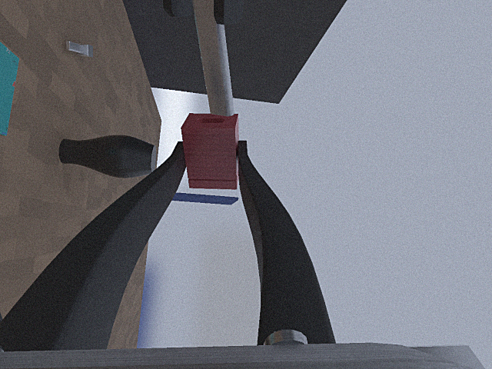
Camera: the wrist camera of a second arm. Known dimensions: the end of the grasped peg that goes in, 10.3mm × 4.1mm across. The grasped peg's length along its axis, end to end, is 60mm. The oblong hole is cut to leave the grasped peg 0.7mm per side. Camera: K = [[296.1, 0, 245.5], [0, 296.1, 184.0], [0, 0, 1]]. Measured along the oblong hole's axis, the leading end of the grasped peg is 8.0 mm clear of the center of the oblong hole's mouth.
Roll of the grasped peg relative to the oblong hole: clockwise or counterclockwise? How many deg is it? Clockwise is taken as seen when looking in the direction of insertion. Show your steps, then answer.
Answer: Across its tip, its midline runs from x=211, y=112 to x=233, y=115
Matched to the oblong hole, that would run from x=209, y=114 to x=235, y=112
So it's rolled about 28° clockwise
Answer: clockwise, 28°
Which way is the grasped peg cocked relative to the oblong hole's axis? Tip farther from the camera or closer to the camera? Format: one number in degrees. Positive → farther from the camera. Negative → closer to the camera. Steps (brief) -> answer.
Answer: If it were straight, the grasped peg would be seen about 69° from end-on
It's seen about 70° from end-on
Its rear end leans 70 - 69 = 1° farther from the camera, so its tip points closer to the camera
Answer: -1
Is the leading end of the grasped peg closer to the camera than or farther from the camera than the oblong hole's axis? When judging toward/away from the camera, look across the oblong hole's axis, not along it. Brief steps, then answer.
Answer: Tip at x=222, y=113, oblong hole at x=210, y=120
Gap along the axis ≈ 8.0 mm
Pushed straight in, it lands at x=223, y=133
Its miss has a component of 13.6 px closer to the camera
Scale that way ≈ 0.97 px/mm
Offset = 13.6 / 0.97 = 14.0 mm
Answer: closer
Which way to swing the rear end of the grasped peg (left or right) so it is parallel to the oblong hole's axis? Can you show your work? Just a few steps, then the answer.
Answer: Tip at x=222, y=113
30 mm back along its center line: x=209, y=23
If it were straight, that would be at x=217, y=23
The difference has a component of 7.7 px left
At about 3.14 px/mm, that's 7.7 / 3.14 = 2.5 mm
Its rear end leans asin(2.5 / 30) = 5° that way, so its tip points right
Answer: right
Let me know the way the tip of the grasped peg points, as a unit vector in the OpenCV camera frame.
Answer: [0.09, 0.83, 0.55]
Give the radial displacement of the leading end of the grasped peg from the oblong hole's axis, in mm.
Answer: 14.8 mm
